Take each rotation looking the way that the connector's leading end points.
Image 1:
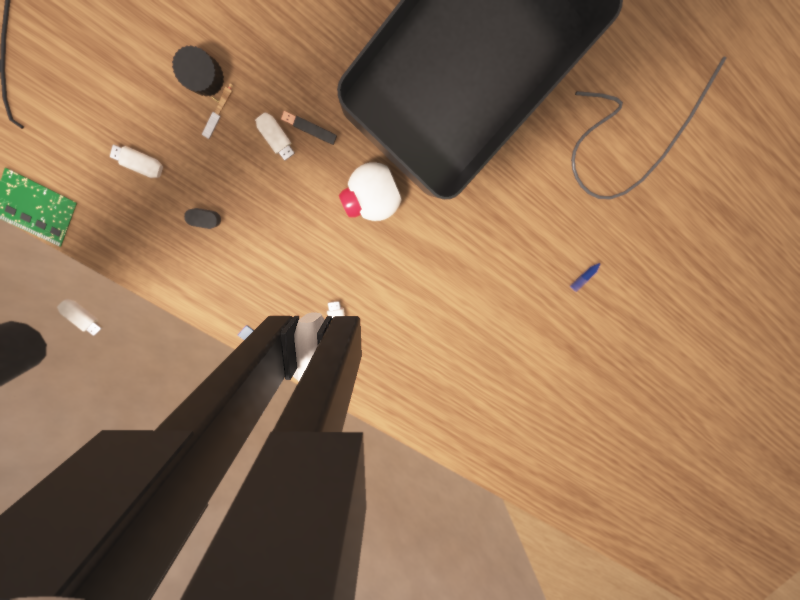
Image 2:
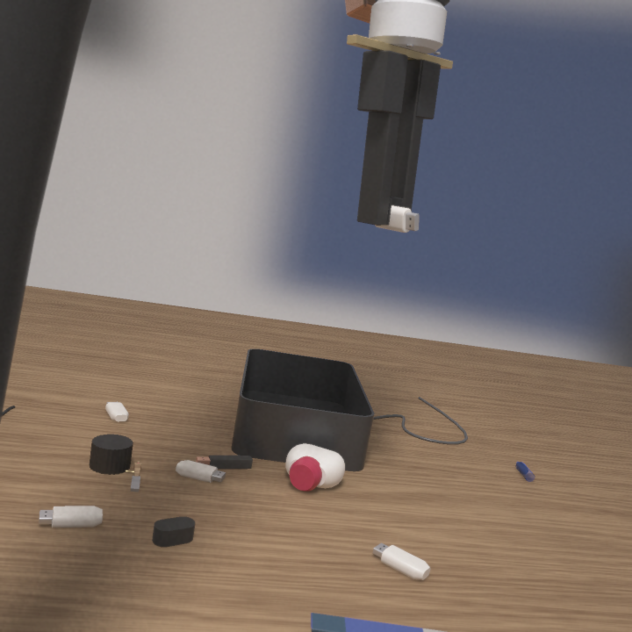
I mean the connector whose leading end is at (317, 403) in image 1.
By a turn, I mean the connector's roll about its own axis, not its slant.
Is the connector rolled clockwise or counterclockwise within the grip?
clockwise
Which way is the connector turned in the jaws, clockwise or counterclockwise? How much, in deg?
11 degrees clockwise
